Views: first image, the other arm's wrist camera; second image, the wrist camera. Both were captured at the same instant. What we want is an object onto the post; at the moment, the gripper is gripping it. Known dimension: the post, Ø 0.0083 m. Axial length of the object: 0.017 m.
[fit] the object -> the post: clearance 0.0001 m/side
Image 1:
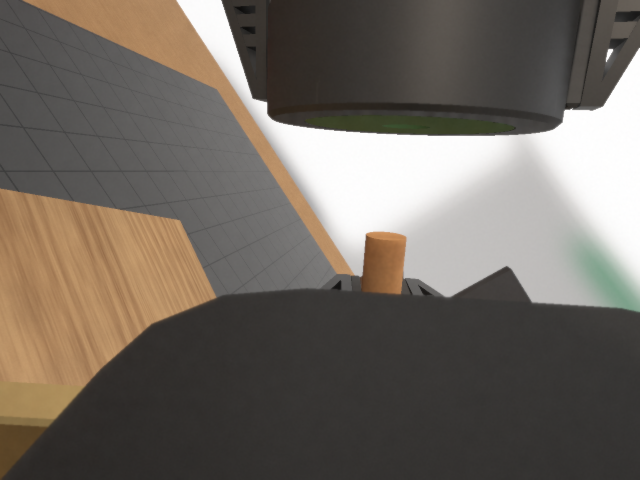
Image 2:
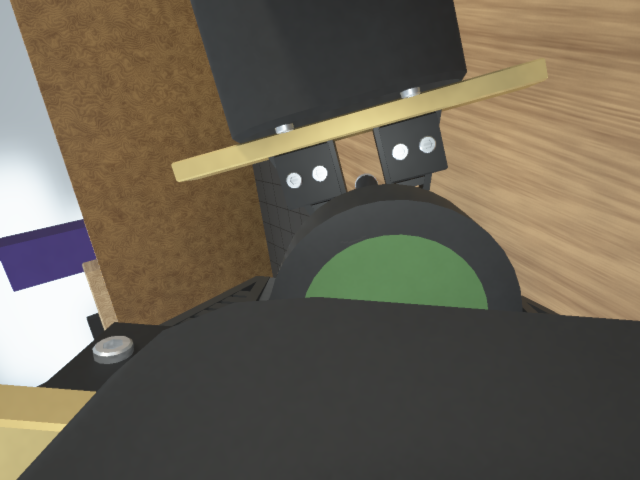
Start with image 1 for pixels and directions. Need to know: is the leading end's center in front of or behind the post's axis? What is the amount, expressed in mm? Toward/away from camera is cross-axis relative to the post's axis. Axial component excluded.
in front, 4 mm
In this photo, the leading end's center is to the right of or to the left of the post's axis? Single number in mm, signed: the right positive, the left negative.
2
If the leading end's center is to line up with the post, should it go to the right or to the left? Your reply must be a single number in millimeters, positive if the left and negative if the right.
2
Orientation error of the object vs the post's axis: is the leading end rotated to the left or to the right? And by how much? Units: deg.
right, 1°
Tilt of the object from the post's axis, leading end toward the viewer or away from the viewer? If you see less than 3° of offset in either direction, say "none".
none
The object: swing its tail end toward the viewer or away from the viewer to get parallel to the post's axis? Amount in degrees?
toward, 1°
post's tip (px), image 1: (386, 235)
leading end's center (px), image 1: (405, 126)
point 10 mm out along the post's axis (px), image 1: (390, 186)
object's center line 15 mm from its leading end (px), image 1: (412, 37)
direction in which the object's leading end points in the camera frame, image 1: [-0.05, 0.98, 0.20]
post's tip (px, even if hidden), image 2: (386, 269)
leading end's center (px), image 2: (385, 287)
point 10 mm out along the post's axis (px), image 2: (389, 283)
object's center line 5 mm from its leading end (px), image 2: (387, 296)
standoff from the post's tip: 21 mm
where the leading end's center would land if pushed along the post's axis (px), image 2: (379, 257)
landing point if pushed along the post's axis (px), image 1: (394, 240)
